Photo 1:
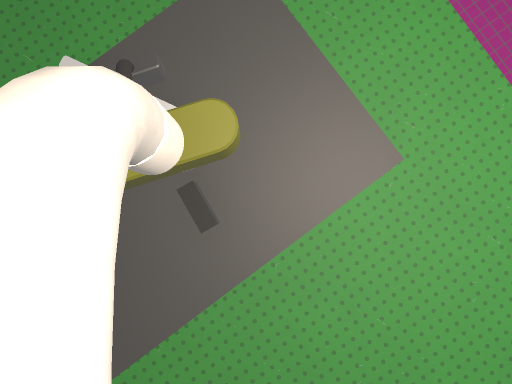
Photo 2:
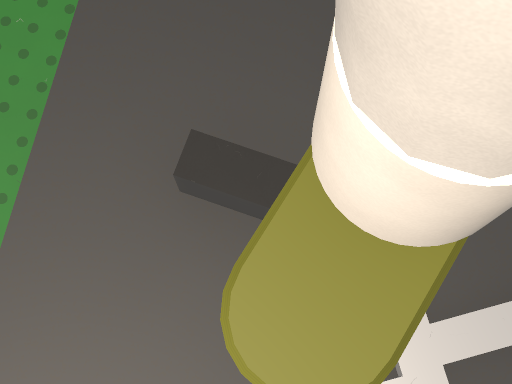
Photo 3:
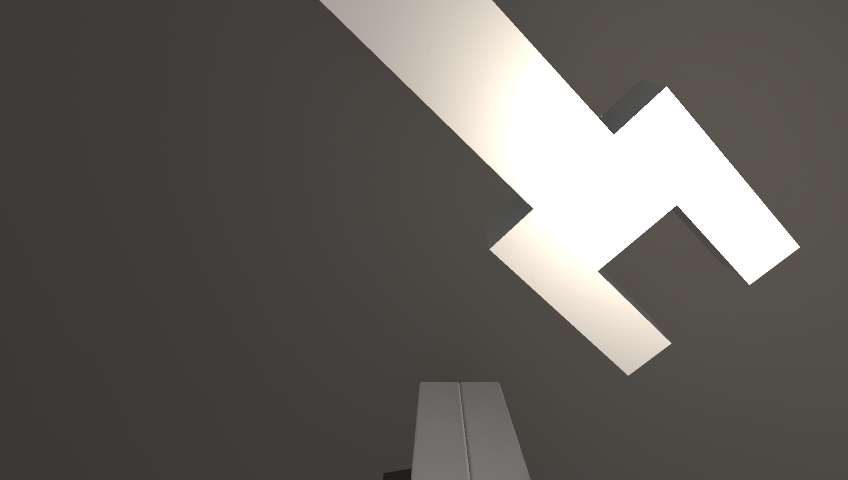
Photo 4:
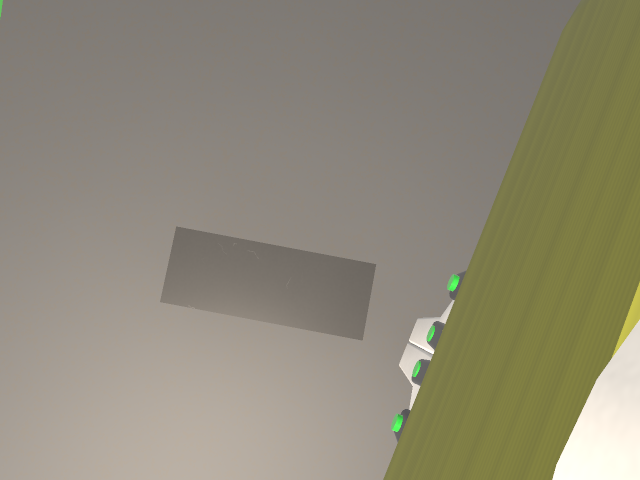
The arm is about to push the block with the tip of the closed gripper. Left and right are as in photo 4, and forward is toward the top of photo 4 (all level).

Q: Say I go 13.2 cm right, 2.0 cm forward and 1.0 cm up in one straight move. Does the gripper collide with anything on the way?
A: No
